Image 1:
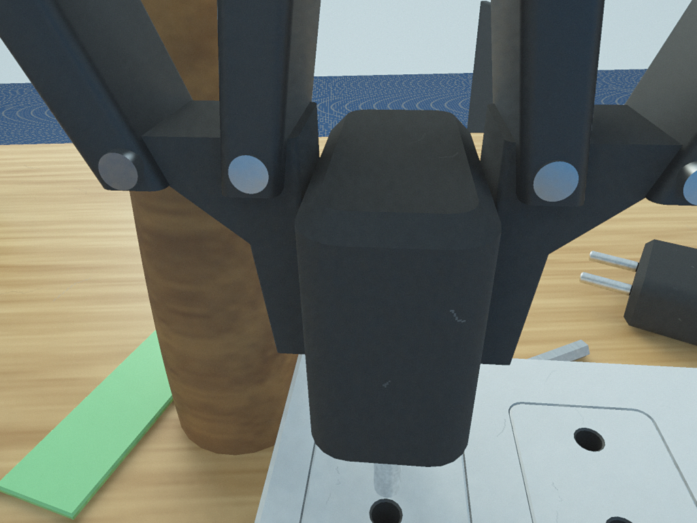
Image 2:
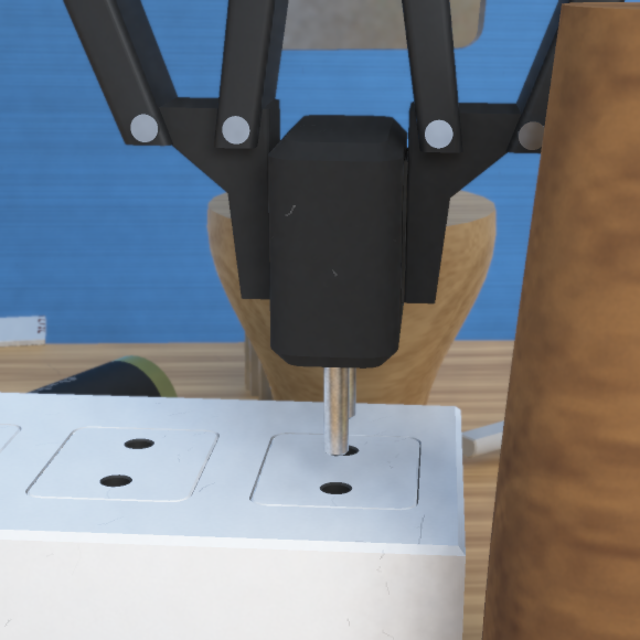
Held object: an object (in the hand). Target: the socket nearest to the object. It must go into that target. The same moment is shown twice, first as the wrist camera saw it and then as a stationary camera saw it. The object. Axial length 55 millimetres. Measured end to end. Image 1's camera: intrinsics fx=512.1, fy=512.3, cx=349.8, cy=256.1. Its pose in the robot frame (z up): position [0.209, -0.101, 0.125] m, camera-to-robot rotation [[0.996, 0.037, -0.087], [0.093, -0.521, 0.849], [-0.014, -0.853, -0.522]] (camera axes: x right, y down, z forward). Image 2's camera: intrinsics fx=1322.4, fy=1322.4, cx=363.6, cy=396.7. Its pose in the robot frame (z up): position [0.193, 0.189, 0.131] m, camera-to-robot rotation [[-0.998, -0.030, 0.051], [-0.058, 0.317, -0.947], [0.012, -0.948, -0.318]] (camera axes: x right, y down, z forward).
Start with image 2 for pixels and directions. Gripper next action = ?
It's lined up and straight, so push it straight in.

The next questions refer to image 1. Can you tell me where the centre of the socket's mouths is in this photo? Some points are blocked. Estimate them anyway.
(387, 466)

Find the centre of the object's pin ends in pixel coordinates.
(388, 440)

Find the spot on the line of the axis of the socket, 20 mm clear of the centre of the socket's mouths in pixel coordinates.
(390, 390)

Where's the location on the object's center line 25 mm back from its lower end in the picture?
(392, 334)

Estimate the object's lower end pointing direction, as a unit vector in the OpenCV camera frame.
[0.01, 0.85, 0.52]

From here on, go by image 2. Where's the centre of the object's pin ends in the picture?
(340, 434)

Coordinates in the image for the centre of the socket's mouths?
(340, 468)

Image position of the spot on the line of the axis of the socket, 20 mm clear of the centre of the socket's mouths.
(340, 365)

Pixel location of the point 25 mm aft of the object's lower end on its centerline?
(341, 301)

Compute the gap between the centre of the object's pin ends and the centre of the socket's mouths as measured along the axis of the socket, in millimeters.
7

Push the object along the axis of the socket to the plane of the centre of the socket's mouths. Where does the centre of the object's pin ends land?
(340, 469)

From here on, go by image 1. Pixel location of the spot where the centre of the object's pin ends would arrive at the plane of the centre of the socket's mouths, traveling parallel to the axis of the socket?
(387, 465)
